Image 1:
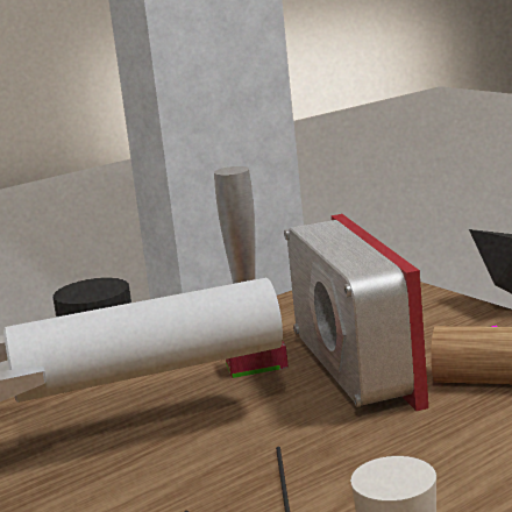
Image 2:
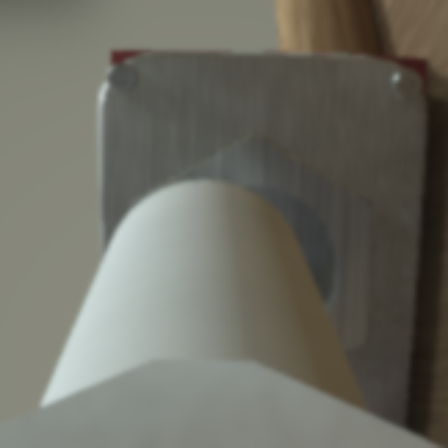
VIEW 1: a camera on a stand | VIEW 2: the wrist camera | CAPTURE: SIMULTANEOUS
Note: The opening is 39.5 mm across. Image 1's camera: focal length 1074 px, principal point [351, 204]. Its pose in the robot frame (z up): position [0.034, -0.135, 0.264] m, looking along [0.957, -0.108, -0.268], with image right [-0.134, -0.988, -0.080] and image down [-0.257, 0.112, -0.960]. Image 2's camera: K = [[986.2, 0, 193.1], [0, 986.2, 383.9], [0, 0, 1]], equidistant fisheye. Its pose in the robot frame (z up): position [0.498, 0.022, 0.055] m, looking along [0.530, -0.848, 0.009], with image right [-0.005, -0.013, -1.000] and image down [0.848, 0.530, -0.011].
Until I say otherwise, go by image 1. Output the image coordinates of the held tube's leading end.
[272, 312]
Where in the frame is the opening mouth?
[325, 316]
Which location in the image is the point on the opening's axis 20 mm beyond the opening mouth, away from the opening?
[290, 323]
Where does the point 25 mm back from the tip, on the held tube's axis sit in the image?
[227, 321]
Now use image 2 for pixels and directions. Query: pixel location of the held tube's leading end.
[204, 279]
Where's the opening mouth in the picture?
[251, 273]
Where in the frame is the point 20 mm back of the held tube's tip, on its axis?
[204, 307]
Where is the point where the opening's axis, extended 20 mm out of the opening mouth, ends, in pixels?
[256, 296]
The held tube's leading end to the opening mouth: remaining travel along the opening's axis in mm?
31.1 mm
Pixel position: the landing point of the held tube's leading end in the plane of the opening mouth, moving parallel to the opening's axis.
[204, 244]
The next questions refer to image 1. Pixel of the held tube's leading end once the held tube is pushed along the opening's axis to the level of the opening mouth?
[326, 301]
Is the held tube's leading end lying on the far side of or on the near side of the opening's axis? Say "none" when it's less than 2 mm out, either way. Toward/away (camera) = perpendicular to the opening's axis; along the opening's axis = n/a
near side
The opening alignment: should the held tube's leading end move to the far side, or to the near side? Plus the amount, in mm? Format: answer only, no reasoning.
far side, 9.9 mm
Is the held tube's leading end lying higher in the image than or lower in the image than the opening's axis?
higher
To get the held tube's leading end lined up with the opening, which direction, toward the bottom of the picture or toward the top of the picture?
down
